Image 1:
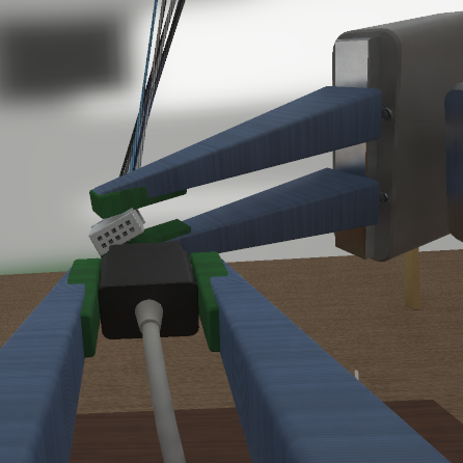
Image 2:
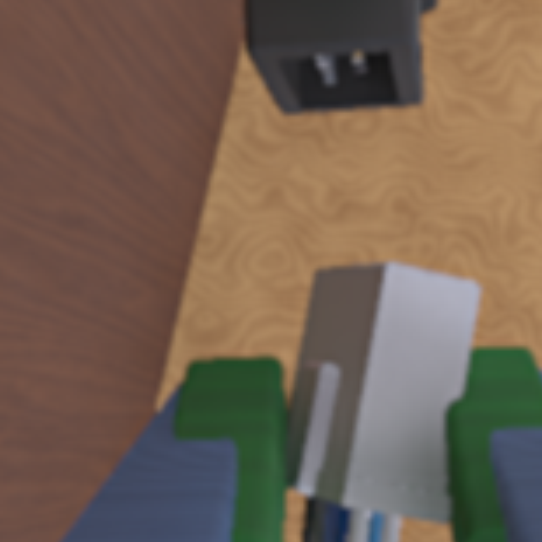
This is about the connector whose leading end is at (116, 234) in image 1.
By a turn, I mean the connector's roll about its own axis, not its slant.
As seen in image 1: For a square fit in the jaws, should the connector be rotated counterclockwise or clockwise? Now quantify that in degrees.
Clockwise, 22 degrees
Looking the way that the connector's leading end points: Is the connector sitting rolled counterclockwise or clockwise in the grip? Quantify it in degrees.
Clockwise, 22 degrees
